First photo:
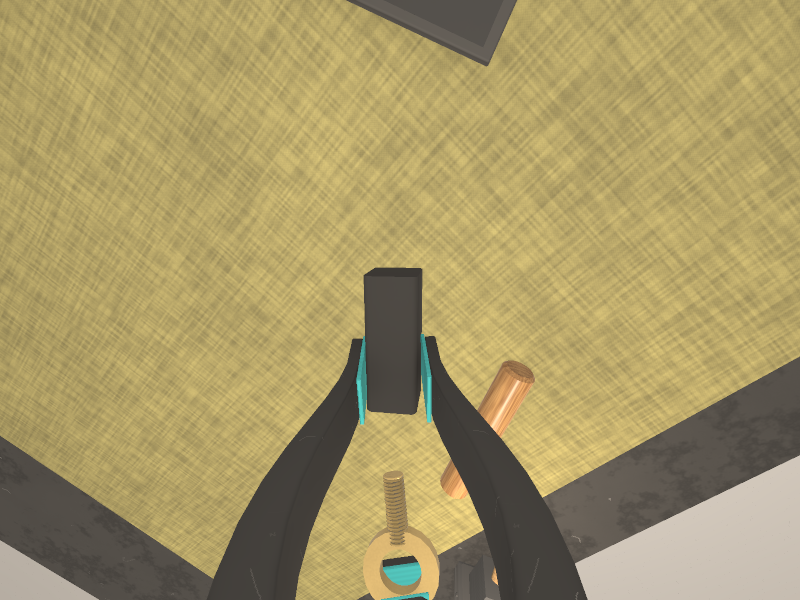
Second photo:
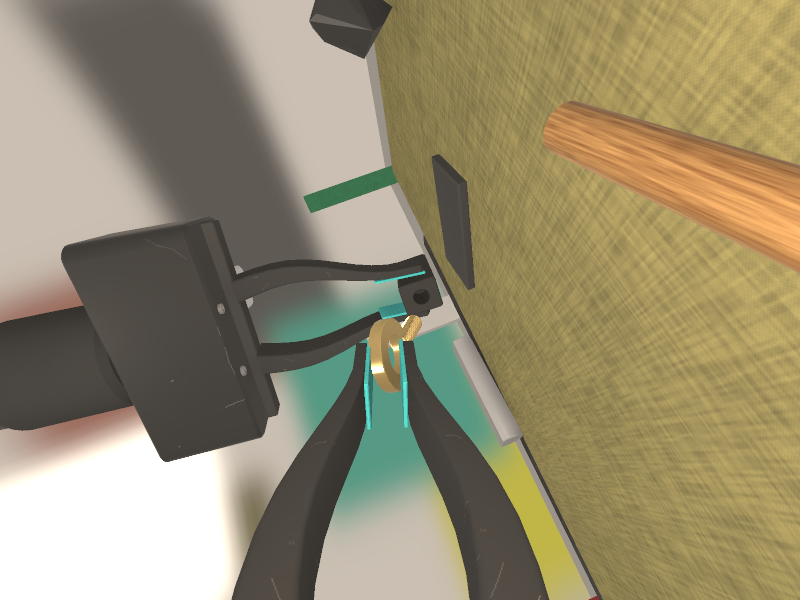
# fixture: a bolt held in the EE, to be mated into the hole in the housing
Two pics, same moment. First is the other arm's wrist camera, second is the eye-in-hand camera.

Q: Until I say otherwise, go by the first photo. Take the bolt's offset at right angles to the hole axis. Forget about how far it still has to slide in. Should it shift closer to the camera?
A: No
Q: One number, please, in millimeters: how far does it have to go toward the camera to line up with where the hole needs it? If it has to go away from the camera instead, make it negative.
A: -6.4 mm
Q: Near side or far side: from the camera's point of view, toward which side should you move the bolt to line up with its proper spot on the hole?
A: Far side
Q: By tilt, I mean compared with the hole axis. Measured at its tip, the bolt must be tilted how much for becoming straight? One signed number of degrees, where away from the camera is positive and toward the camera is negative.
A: -19°
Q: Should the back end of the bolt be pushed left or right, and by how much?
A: Left, 5°
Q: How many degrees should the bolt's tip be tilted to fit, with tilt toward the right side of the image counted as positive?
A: 5°
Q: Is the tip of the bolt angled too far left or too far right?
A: Too far left
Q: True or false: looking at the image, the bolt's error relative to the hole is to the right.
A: False
